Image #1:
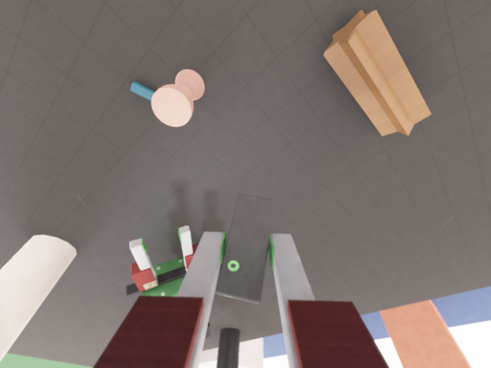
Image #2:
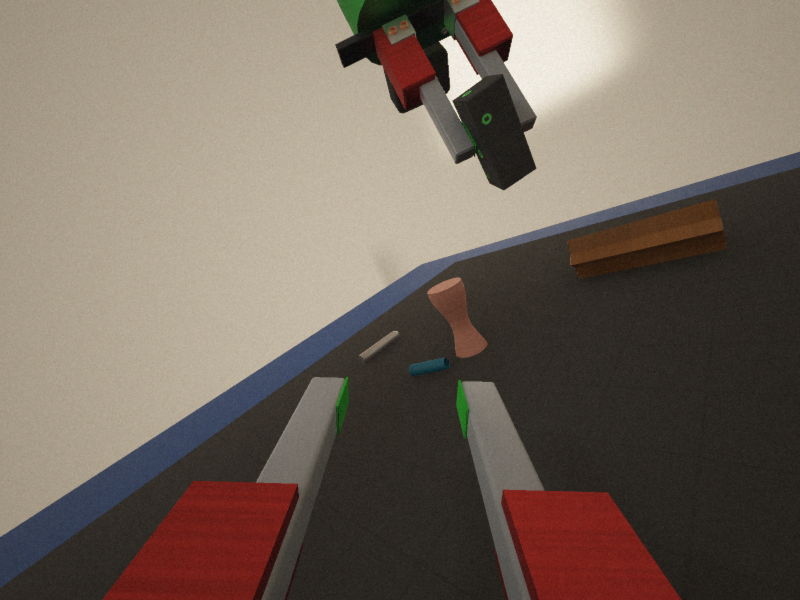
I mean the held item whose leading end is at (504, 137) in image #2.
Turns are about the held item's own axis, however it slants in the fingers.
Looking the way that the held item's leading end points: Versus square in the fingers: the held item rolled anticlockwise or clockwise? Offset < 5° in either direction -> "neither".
clockwise

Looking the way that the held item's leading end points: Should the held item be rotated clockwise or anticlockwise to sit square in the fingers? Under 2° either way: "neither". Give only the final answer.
anticlockwise
